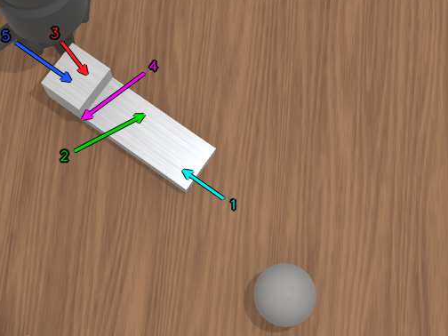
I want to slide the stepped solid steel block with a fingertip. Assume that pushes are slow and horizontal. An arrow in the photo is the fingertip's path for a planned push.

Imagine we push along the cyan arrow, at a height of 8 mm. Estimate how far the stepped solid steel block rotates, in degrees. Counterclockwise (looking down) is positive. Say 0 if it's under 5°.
0
